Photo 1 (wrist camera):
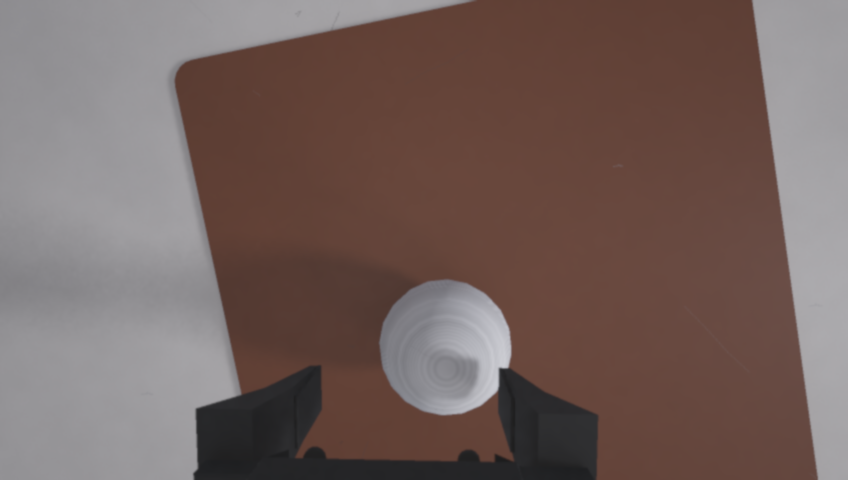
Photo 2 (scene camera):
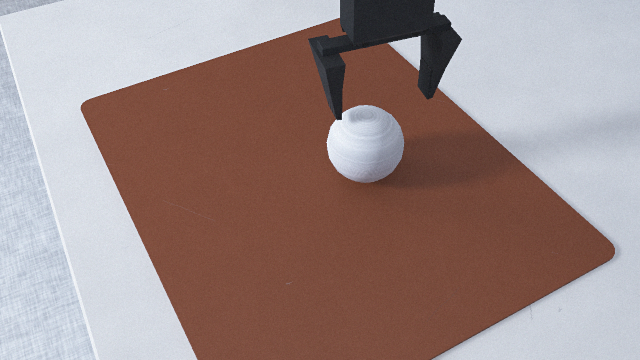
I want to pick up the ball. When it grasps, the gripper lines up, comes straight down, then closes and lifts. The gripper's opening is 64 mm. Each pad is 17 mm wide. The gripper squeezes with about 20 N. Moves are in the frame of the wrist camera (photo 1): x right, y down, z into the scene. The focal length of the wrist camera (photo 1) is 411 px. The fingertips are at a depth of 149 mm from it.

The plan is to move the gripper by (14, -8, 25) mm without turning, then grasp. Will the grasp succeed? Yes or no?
Yes
